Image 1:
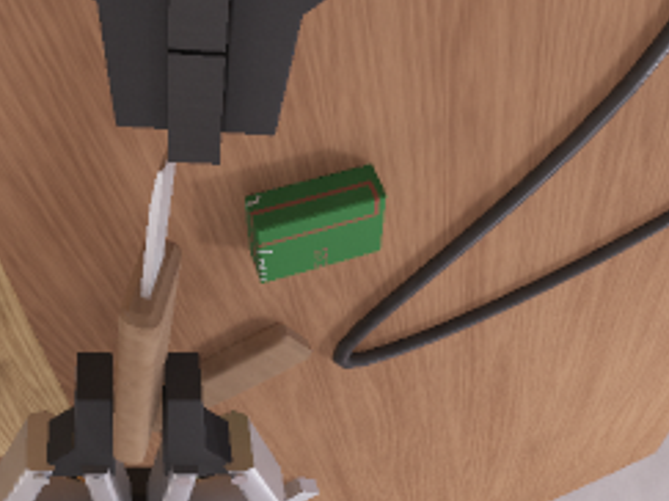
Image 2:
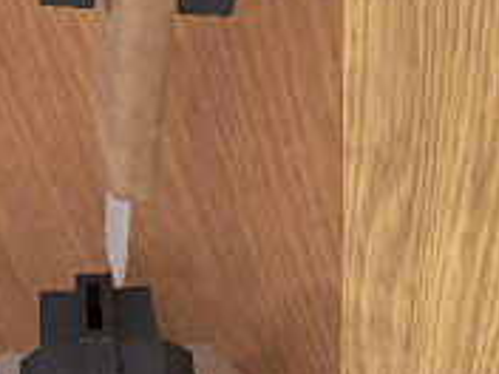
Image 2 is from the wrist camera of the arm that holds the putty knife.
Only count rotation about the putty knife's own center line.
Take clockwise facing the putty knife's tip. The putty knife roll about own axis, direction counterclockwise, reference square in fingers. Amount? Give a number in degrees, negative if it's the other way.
-16
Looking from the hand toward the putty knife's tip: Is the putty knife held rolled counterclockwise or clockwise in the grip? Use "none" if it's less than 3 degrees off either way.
Counterclockwise
